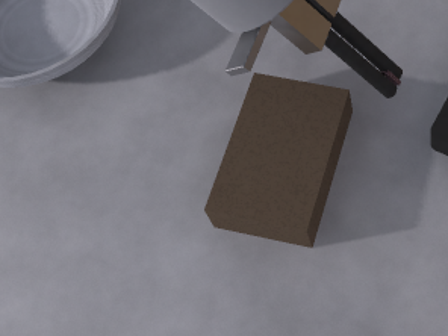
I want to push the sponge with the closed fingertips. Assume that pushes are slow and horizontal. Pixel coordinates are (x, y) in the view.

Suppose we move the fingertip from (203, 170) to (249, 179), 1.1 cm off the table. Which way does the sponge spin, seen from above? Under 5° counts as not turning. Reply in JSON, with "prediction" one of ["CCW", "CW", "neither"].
{"prediction": "CCW"}
